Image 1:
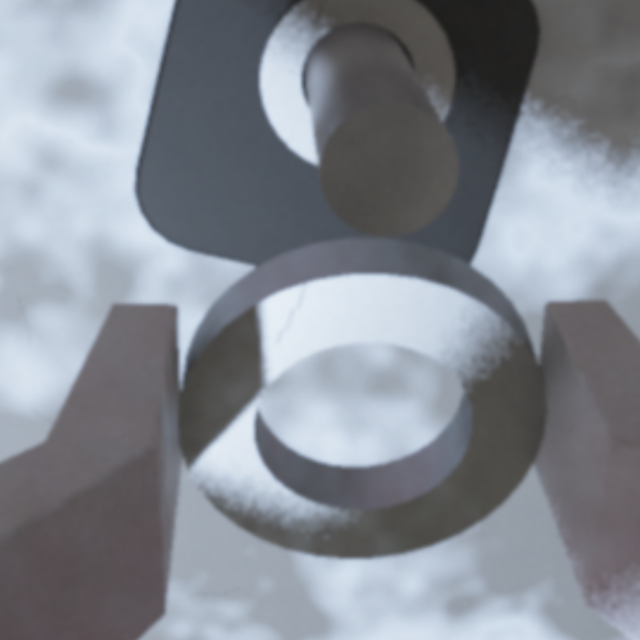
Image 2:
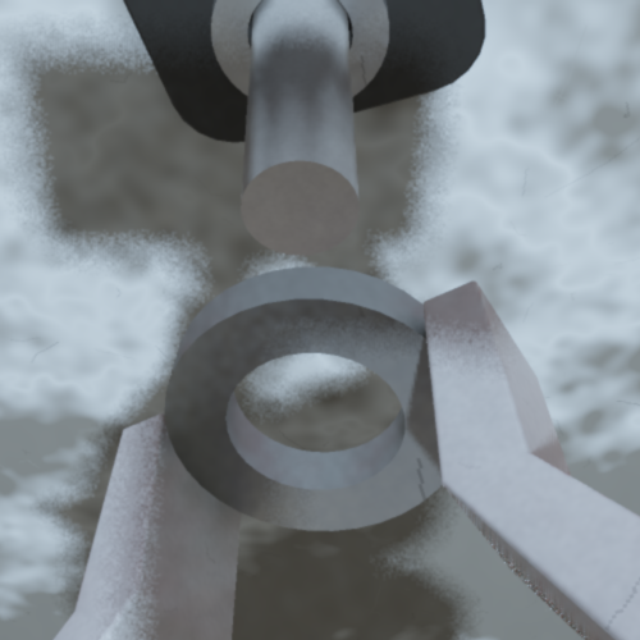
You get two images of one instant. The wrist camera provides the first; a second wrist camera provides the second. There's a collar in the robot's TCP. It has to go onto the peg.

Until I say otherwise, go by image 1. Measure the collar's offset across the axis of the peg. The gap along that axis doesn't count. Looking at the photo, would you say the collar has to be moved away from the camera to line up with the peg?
No
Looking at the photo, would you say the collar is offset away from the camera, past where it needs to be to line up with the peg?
Yes
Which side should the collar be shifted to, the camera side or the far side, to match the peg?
The camera side, 4.7 mm.
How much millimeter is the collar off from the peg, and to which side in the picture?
7.6 mm to the left
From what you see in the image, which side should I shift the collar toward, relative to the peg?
The right
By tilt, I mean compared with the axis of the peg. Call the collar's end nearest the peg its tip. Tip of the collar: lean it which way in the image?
Left
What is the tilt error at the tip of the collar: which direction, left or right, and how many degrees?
Right, 4°
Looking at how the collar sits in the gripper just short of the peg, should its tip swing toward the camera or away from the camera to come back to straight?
Its tip should swing 9° away from the camera.
